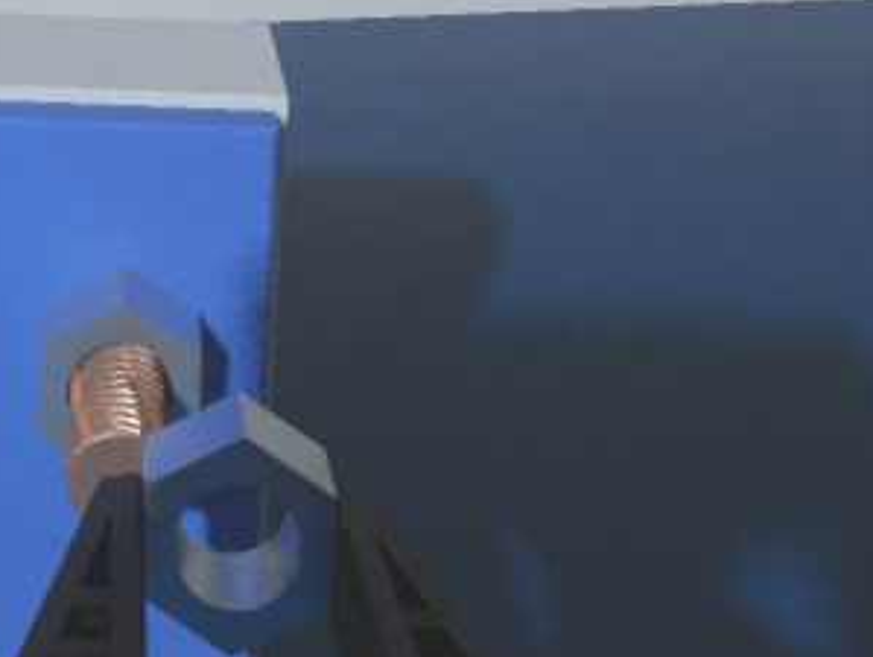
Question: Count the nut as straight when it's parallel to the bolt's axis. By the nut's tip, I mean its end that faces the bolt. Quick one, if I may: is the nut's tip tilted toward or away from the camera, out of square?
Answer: Away
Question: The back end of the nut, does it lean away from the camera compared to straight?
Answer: No
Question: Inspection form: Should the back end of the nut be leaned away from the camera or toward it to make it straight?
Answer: The back end should be leaned 5° away from the camera.
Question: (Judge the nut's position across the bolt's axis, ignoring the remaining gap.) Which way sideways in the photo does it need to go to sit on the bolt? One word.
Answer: left
